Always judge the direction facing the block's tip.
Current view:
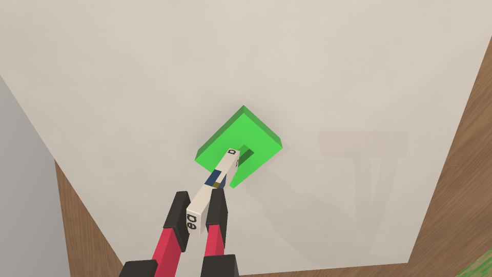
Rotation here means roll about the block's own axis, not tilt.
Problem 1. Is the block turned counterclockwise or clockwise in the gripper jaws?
counterclockwise
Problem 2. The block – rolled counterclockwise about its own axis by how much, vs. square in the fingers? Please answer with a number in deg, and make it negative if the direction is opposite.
+14.3
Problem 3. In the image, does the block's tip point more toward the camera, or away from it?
away
